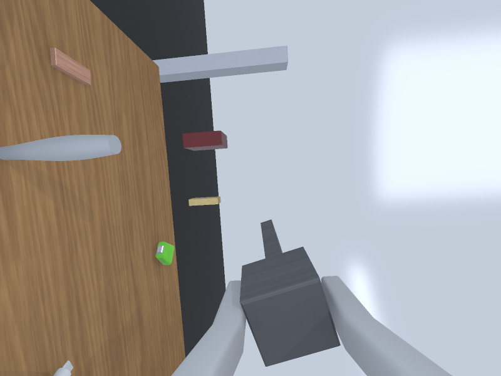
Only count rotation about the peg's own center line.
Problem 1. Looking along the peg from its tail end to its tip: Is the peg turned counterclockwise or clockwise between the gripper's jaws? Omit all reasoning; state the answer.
counterclockwise
